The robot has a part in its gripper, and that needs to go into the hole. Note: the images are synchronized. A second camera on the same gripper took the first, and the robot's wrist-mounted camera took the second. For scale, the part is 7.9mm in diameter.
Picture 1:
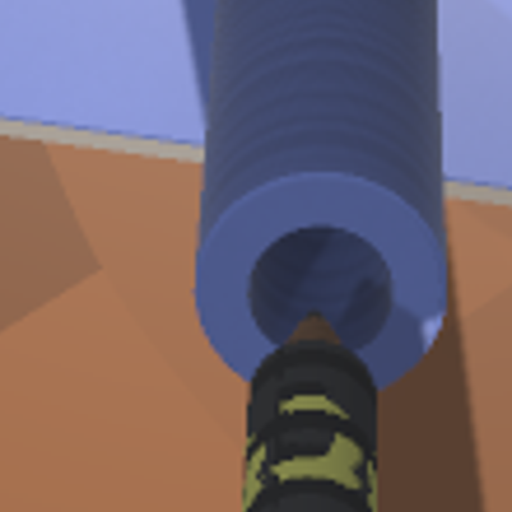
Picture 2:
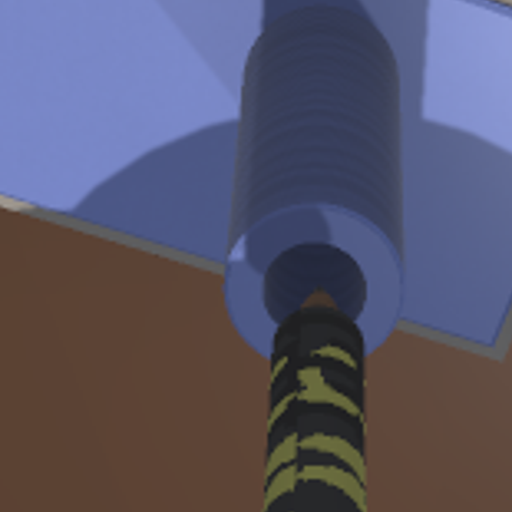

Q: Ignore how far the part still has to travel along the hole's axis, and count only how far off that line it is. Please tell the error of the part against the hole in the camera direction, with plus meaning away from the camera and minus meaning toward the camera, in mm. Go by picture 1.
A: +0.8 mm
